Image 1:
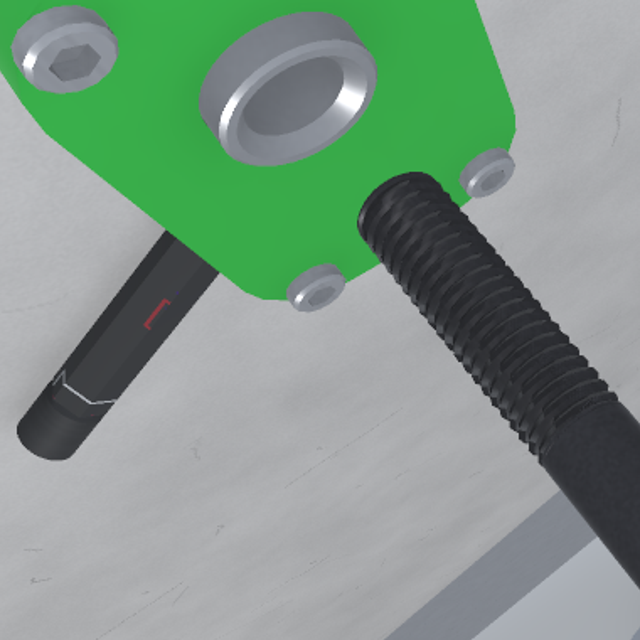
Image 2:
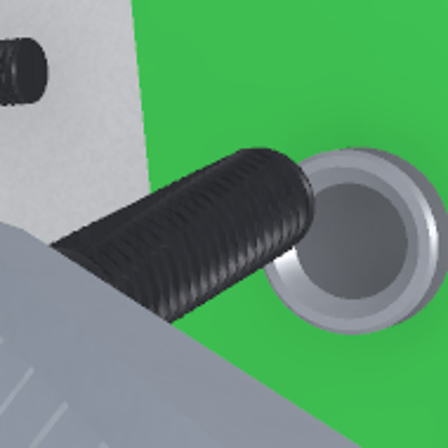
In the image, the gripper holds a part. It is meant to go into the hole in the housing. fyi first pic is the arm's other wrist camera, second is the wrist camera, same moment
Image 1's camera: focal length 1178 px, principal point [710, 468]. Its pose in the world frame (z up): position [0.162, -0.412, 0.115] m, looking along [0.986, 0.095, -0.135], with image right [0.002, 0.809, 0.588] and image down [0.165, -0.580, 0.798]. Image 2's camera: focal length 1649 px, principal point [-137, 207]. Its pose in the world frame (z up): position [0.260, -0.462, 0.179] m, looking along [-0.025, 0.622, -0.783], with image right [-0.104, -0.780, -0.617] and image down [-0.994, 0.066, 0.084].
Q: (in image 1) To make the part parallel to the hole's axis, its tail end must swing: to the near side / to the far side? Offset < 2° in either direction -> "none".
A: Far side

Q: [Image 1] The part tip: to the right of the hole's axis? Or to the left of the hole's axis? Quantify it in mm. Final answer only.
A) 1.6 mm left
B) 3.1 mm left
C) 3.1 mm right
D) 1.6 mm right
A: D

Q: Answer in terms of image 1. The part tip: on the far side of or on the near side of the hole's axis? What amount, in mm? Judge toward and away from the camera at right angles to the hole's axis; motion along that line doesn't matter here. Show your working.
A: Image 1: tip at [397, 206], hole at [303, 109]
Image 2: tip at [264, 199], hole at [342, 243]
Let g be the gap along the axis, d the offset away from image 1's camera, and s the offset to the right in image 1
s ≈ 1.6 mm
In image 1 it looks 10.0 mm out along the axis: 0.85 g + 0.53 d = 10.0
In image 2 it looks -4.4 mm across the axis (down is positive): -0.98 d - 0.19 s = -4.4
Solving: g = 9.2 mm, d = 4.2 mm
So: 4.2 mm to the far side
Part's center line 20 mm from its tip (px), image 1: [536, 378]
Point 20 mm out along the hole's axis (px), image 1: [443, 304]
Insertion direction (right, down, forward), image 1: [-0.59, -0.80, 0.13]
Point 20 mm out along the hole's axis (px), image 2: [223, 274]
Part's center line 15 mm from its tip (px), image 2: [159, 257]
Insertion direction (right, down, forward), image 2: [0.62, -0.08, 0.78]
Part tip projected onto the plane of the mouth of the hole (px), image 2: [317, 189]
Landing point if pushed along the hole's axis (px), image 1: [336, 121]
